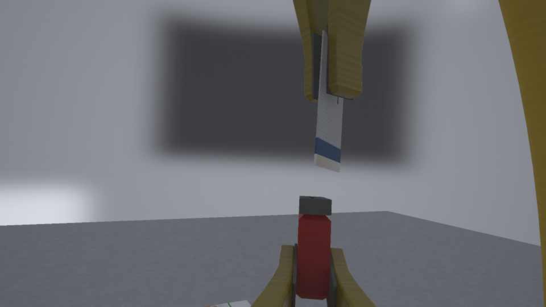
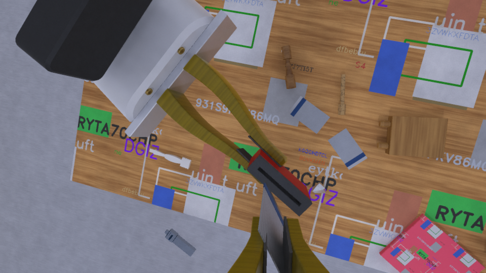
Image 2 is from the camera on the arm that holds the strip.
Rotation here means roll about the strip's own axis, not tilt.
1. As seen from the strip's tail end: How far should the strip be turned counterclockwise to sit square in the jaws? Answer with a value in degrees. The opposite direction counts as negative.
-26
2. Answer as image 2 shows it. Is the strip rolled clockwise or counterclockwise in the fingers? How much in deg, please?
26 degrees counterclockwise
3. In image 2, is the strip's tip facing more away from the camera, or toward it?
Away
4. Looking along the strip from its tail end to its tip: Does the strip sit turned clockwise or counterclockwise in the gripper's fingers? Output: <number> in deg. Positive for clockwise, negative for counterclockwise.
-26
